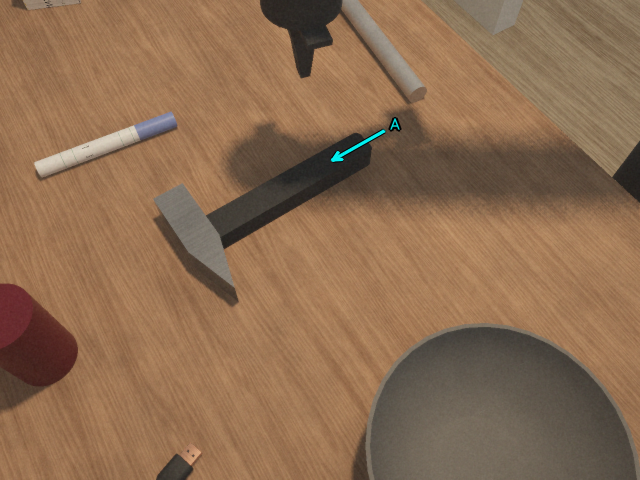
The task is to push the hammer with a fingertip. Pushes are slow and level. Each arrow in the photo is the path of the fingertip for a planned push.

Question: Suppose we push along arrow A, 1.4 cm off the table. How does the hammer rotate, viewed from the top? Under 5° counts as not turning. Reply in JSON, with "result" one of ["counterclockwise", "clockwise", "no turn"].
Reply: {"result": "no turn"}
